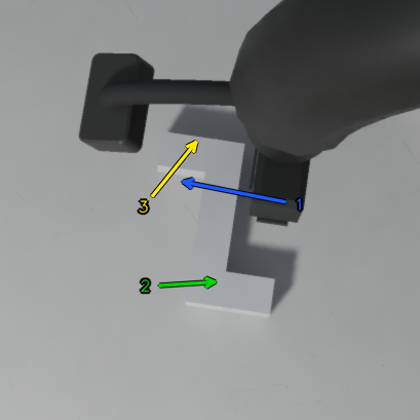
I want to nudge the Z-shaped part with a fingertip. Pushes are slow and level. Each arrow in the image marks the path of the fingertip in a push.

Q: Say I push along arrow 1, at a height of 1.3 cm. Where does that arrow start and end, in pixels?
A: From (284, 201) to (183, 181)

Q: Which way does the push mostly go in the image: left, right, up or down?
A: left

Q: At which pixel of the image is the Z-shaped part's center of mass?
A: (215, 224)

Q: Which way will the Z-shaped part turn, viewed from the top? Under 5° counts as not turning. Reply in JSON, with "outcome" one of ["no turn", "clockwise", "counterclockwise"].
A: {"outcome": "counterclockwise"}
